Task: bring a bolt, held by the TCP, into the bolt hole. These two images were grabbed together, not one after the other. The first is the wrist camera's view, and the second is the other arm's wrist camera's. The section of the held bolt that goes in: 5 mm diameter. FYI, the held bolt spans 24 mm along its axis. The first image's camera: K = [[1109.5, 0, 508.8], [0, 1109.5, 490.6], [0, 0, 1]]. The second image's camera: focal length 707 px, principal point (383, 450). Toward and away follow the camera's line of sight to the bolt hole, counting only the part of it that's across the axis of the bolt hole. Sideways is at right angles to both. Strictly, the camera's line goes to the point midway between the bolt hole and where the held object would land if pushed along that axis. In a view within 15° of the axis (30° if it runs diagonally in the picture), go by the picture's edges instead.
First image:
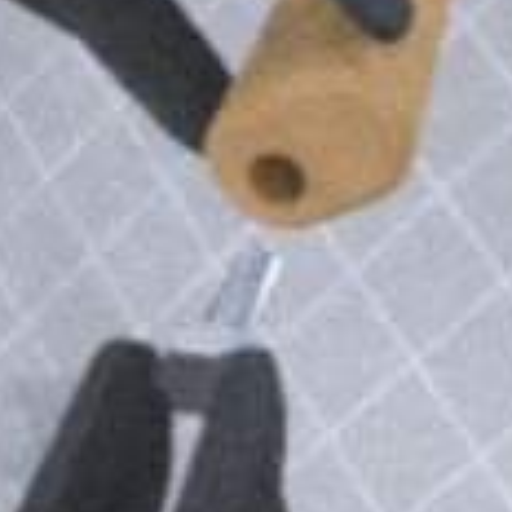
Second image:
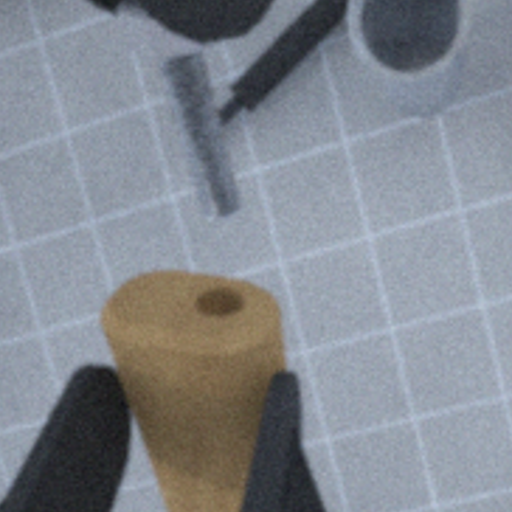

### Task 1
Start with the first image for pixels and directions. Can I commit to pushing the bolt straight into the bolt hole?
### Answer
No. Swing the bolt's back end 2.9° right and 6.3° away from the camera, pivoting on its tip. Move the bolt 1.5 mm left and 2.7 mm toward the camera. Then push it straight in.
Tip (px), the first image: (260, 264)
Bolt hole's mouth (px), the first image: (277, 180)
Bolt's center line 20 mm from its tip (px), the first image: (210, 364)
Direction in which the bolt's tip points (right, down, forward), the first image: [0.05, -0.62, 0.78]
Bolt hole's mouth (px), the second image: (220, 301)
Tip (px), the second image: (222, 209)
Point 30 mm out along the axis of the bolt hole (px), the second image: (172, 53)
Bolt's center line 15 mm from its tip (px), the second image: (187, 84)
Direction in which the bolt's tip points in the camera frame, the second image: [0.07, 0.60, 0.80]
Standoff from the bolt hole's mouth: 11.7 mm
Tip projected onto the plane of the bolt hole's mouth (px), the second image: (236, 290)
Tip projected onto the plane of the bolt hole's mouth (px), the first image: (282, 205)
